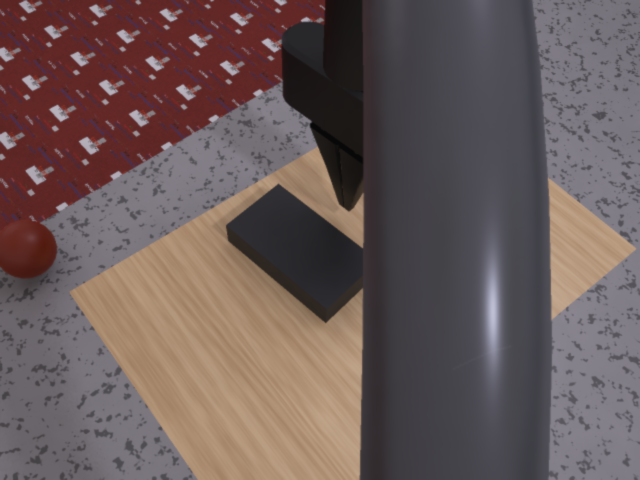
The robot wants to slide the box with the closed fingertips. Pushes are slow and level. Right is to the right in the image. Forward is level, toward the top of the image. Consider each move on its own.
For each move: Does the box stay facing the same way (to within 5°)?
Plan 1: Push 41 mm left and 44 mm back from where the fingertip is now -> Yes.
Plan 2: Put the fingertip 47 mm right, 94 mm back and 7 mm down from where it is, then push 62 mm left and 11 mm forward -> No.
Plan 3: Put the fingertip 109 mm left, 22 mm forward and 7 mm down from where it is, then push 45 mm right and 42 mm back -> Yes.
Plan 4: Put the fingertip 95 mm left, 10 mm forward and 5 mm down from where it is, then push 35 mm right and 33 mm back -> Yes.
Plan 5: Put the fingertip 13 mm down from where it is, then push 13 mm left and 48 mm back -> No.
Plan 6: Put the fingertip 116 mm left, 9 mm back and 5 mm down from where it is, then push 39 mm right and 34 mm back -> No.
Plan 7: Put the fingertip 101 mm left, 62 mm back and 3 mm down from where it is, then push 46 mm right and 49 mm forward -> No.
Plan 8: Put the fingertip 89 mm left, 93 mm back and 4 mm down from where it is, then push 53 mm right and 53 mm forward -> Yes.
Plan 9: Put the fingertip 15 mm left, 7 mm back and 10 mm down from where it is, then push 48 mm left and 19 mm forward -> No.
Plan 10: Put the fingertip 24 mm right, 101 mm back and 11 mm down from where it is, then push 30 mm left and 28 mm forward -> Yes.
